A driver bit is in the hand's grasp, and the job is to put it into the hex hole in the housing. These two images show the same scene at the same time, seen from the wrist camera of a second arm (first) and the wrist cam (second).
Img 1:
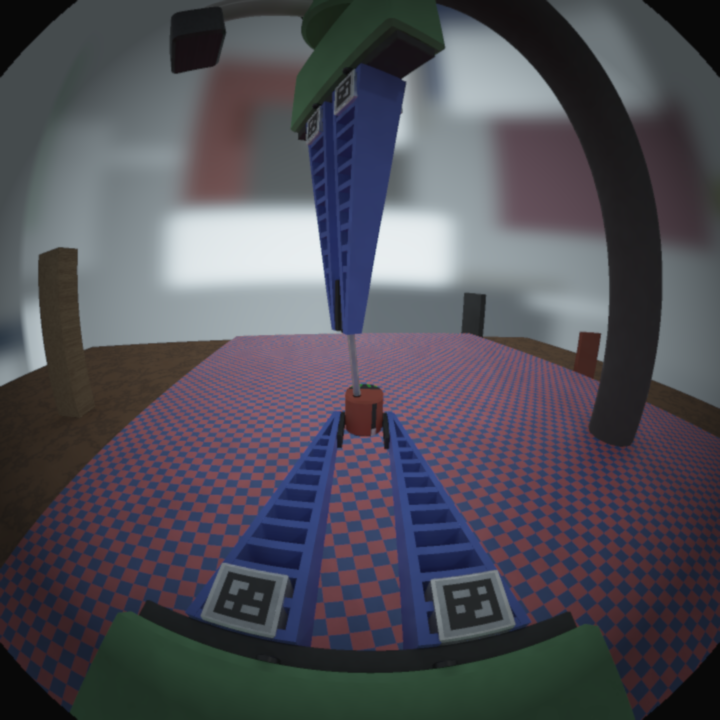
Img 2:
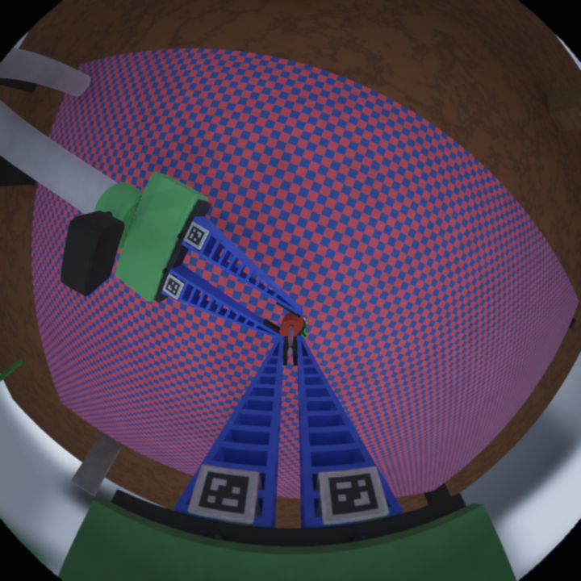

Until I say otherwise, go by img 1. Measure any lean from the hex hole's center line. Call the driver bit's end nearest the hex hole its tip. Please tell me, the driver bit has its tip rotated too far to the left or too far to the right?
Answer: Too far to the right.
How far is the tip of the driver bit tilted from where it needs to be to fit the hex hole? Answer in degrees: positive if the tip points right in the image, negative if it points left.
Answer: +6°
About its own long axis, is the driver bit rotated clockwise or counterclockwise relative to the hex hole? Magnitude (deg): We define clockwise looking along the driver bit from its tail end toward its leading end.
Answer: Can't tell exactly from this view: somewhere between 35° clockwise and 18° counterclockwise. A closer look or another angle would help.
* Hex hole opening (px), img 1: (356, 395)
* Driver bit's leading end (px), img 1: (357, 394)
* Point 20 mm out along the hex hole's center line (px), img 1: (357, 357)
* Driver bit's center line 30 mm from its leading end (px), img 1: (351, 335)
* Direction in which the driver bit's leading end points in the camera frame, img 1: [0.09, 0.94, 0.33]
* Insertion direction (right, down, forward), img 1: [-0.01, 0.94, 0.34]
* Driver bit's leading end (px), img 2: (291, 327)
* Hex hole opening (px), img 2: (291, 327)
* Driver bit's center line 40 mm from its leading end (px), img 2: (290, 348)
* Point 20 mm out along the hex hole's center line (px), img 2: (289, 338)
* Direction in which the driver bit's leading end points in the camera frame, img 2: [0.02, -0.18, 0.98]
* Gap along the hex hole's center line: 0.0 cm
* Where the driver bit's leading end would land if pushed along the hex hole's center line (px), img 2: (291, 327)
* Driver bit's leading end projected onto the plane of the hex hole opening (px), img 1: (357, 395)
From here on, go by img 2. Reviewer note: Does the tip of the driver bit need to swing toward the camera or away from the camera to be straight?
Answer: The tip needs to swing 5° toward the camera.
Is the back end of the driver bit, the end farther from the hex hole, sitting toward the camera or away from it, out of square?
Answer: Toward the camera
